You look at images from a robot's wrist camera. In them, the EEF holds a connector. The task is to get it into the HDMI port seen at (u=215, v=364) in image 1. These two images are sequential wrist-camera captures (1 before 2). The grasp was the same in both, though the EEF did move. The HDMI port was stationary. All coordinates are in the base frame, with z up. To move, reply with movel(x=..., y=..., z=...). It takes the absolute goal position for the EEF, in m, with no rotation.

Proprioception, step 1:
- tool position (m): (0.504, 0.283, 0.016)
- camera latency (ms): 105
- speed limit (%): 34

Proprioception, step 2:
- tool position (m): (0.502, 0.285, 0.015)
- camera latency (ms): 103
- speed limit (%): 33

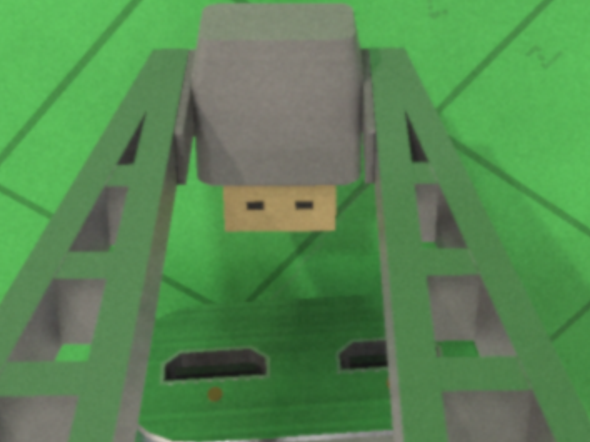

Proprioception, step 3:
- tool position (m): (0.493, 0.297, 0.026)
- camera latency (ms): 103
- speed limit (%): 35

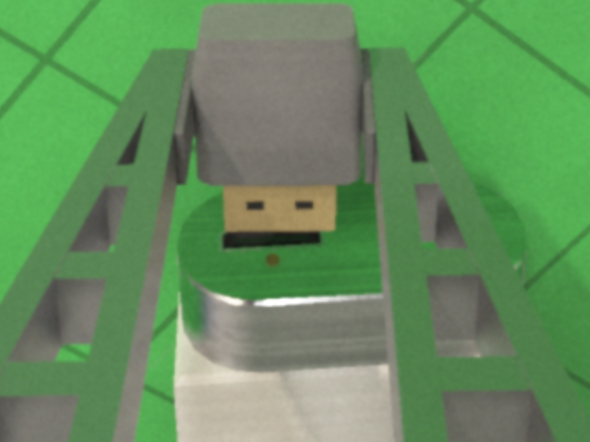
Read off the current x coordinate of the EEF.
0.493

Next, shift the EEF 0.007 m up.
movel(x=0.493, y=0.297, z=0.033)
